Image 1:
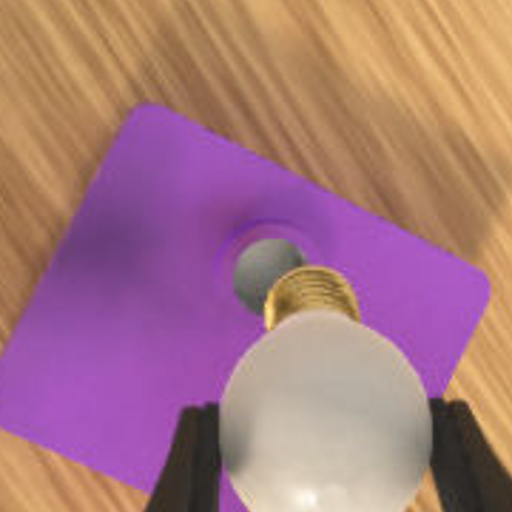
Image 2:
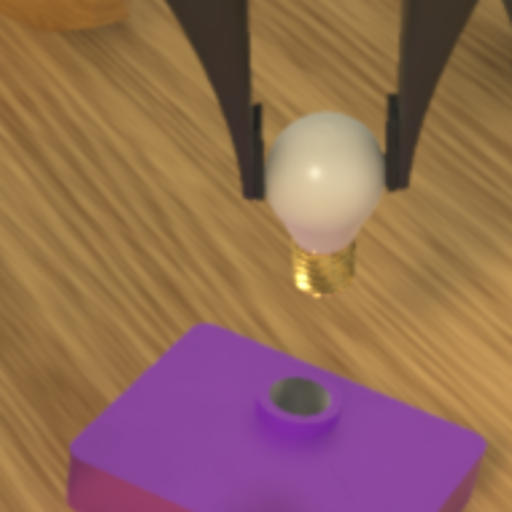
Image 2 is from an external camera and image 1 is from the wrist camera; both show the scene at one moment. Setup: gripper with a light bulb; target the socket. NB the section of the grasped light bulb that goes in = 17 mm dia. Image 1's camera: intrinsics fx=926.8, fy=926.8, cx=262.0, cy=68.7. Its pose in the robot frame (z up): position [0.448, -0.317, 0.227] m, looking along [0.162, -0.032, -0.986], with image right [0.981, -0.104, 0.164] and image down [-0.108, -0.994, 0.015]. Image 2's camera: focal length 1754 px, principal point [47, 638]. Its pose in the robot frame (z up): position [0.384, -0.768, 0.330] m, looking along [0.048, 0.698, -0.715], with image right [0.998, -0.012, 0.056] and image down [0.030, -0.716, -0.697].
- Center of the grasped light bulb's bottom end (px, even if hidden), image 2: [323, 275]
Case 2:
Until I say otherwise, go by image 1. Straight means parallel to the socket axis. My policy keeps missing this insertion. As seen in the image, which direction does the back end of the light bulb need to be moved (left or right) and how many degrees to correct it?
Right, 9 degrees
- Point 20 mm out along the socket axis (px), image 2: [311, 338]
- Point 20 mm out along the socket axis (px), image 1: [289, 301]
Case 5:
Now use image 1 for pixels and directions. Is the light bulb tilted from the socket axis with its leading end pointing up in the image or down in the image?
Up
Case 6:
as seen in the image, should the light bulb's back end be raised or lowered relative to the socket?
it should be raised.
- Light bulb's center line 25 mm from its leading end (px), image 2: [324, 207]
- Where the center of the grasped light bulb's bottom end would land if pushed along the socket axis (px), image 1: [274, 259]
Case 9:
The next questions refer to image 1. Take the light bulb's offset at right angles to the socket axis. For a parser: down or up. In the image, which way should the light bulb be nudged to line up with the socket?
down
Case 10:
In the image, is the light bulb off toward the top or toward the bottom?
Top
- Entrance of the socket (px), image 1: [272, 277]
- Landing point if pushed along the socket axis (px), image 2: [301, 388]
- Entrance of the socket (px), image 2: [299, 396]
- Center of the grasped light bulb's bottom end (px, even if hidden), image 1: [311, 305]
